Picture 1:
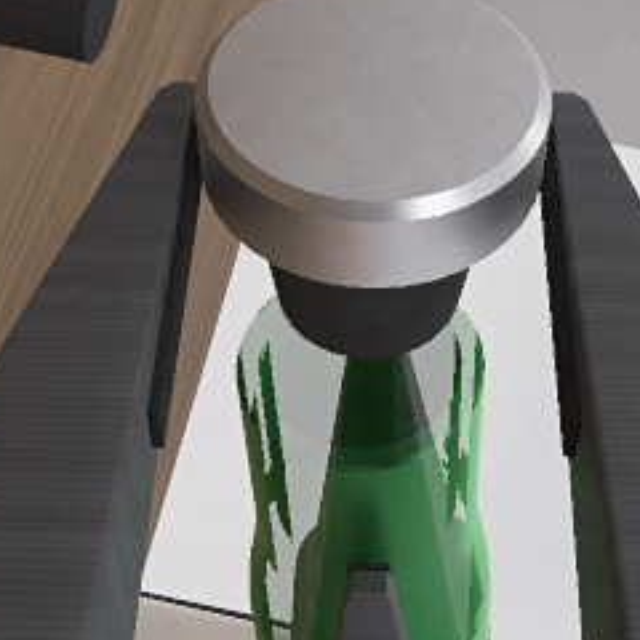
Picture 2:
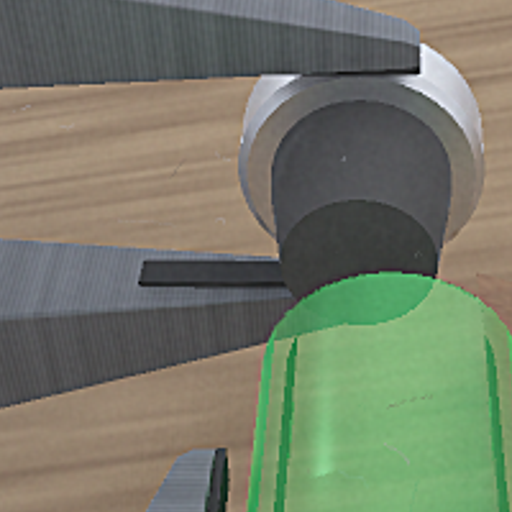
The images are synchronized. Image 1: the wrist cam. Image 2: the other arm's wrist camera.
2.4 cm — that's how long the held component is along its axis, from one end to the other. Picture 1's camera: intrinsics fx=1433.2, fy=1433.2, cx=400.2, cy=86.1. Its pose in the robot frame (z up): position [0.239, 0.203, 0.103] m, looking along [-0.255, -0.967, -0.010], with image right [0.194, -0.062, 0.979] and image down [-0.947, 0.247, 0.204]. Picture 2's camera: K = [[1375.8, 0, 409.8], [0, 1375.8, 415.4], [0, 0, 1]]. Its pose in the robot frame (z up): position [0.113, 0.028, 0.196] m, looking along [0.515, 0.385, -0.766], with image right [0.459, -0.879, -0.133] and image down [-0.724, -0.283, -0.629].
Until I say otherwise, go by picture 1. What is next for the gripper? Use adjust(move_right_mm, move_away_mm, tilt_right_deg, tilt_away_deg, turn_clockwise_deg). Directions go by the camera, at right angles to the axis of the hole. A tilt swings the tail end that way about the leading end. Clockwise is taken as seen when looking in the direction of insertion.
adjust(-1.0, 3.2, -2, 0, 0)
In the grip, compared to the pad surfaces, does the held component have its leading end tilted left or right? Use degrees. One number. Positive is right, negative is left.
0
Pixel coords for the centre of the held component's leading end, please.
[368, 283]
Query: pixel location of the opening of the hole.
[360, 360]
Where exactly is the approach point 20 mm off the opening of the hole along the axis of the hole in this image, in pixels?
[354, 219]
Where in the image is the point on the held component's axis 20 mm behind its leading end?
[373, 115]
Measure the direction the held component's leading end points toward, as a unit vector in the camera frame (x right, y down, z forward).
[-0.03, 0.73, 0.69]
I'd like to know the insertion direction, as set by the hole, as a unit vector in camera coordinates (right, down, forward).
[0.01, 0.73, 0.69]
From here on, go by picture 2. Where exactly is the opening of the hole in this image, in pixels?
[391, 374]
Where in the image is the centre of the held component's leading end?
[359, 265]
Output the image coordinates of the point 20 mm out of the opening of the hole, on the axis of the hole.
[391, 248]
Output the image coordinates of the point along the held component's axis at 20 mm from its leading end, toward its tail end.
[362, 151]
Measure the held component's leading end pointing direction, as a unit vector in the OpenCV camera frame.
[0.01, 0.70, -0.72]
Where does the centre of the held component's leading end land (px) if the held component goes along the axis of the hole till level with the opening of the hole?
[356, 364]
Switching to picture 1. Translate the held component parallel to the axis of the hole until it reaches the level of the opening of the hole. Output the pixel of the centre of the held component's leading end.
[372, 388]
